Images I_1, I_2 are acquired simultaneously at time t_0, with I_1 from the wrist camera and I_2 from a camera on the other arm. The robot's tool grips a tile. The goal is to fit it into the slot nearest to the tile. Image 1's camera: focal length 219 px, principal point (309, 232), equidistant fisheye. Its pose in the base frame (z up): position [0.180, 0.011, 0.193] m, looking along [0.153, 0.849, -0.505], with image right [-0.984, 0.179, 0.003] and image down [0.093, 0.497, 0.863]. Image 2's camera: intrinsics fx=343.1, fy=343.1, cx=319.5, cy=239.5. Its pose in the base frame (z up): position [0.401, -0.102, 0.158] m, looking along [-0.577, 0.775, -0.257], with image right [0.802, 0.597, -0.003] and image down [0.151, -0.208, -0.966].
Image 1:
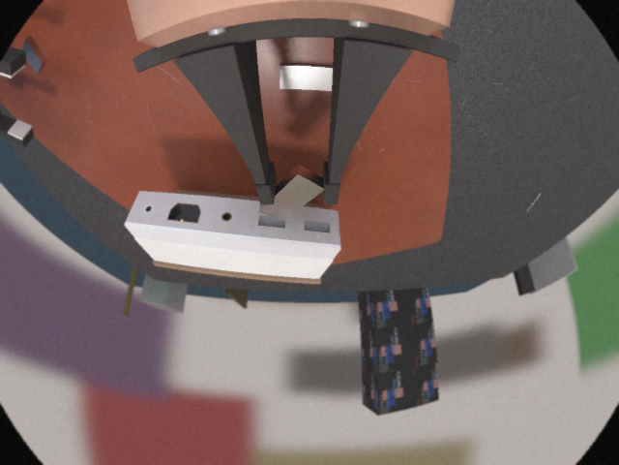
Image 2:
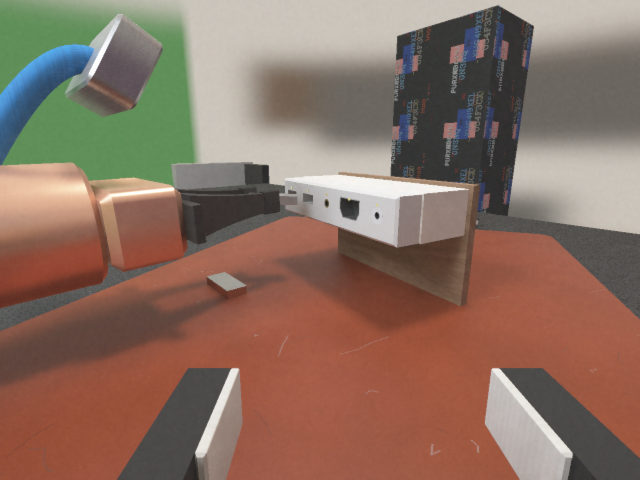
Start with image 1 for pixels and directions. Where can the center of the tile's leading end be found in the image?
(271, 212)

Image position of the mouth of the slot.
(272, 221)

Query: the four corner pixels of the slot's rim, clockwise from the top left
(259, 215), (285, 217), (285, 228), (257, 225)

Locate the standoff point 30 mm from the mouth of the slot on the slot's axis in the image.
(276, 190)

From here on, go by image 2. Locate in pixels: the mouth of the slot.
(307, 198)

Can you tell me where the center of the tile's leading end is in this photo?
(297, 199)

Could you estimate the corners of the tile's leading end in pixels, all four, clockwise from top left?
(296, 194), (297, 196), (297, 205), (296, 202)

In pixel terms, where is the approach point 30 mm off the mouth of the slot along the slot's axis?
(274, 201)

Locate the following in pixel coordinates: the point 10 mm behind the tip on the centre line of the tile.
(284, 199)

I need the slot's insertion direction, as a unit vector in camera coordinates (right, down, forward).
[0.86, -0.14, 0.50]

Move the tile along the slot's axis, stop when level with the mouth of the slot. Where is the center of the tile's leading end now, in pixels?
(308, 198)

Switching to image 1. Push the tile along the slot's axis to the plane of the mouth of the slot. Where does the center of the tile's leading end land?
(270, 221)

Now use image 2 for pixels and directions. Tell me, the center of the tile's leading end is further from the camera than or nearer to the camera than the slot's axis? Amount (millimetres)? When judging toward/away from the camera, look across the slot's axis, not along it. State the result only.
Nearer, 1.1 mm

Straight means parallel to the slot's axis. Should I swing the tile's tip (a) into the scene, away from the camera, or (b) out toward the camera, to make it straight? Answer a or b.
a

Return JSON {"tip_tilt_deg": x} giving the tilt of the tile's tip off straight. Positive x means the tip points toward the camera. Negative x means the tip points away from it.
{"tip_tilt_deg": 24.8}
